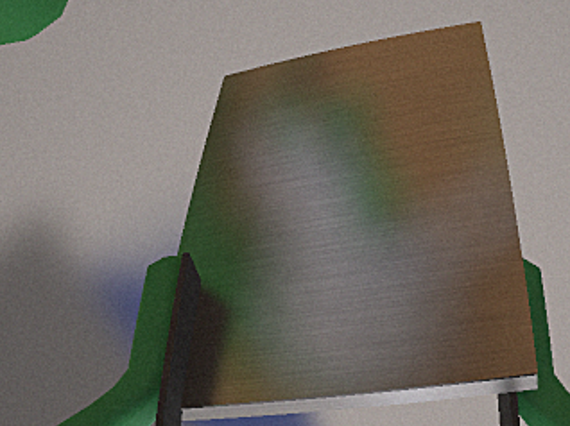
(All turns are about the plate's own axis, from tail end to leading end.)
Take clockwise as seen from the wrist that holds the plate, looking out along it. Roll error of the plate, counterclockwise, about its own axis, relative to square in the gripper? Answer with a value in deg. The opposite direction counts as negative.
+15
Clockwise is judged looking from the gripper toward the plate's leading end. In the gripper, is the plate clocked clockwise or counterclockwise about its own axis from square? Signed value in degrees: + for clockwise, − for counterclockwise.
-15
